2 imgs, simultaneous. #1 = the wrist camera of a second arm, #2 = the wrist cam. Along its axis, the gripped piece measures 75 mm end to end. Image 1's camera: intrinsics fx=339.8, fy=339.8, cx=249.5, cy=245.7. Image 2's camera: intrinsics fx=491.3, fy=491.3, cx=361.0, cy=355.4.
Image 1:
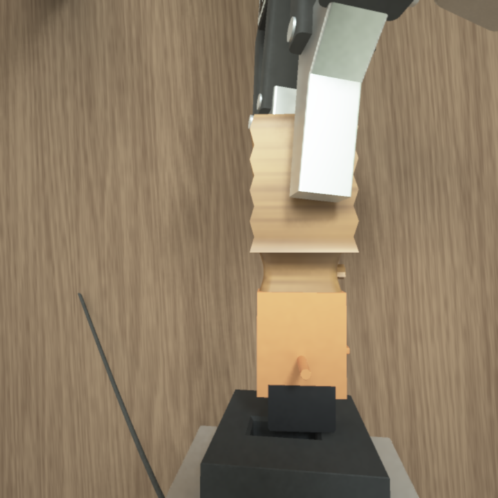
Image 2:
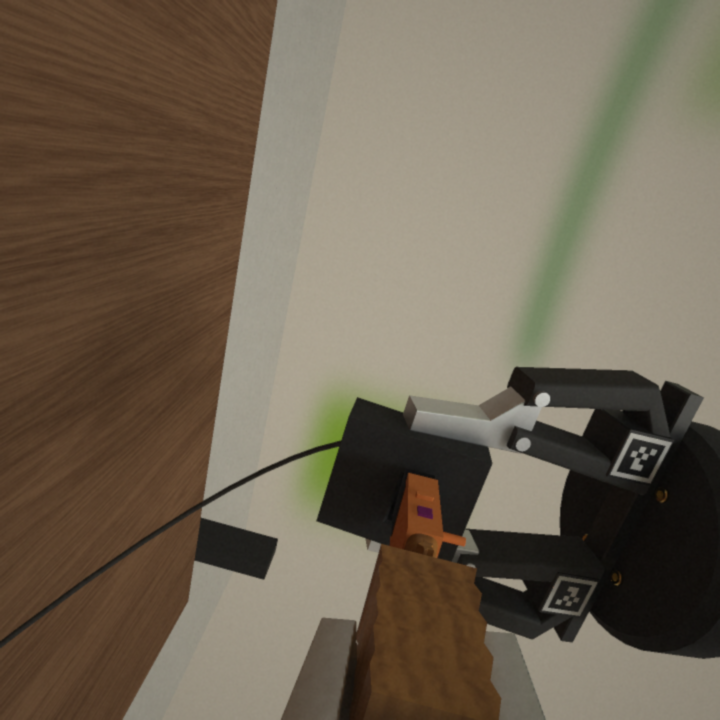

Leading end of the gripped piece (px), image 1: (300, 423)
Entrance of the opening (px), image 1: (283, 427)
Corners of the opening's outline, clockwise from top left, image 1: (253, 417), (315, 421), (318, 438), (249, 433)
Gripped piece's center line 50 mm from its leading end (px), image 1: (299, 224)
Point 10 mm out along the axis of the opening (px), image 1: (283, 386)
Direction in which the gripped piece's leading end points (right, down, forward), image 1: [0.00, 1.00, -0.02]
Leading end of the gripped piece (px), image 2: (413, 494)
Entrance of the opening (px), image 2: (408, 503)
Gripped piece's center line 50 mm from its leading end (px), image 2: (414, 630)
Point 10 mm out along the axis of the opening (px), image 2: (407, 522)
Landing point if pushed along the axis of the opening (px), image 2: (413, 492)
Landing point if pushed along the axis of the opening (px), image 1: (300, 428)

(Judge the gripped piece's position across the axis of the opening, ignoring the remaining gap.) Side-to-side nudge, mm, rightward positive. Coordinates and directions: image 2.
-1.1 mm

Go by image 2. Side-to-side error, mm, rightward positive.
1.1 mm

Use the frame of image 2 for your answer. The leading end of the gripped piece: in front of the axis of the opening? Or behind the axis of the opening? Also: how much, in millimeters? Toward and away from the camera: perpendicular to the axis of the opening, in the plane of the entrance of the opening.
In front, 3.9 mm

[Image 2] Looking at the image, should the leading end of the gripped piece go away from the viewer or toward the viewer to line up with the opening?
Away

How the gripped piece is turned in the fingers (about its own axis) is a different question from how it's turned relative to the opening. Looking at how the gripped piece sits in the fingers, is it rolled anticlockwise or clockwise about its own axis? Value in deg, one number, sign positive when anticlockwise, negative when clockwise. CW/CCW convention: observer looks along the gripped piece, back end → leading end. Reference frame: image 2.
-13

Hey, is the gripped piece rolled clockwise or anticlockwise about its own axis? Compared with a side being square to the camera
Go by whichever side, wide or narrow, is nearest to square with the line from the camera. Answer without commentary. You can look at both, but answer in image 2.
Clockwise

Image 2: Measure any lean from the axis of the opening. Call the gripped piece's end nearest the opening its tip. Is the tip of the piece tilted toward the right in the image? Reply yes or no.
no

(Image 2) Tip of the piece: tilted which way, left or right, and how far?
2° to the left

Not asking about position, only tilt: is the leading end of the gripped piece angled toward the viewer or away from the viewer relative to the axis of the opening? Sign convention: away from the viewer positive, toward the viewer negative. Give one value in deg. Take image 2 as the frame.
-1

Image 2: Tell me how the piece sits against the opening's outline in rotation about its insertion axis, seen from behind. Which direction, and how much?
Counterclockwise, 4 degrees

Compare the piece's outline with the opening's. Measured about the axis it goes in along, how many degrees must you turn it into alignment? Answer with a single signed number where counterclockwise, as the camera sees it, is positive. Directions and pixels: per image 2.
-4 degrees
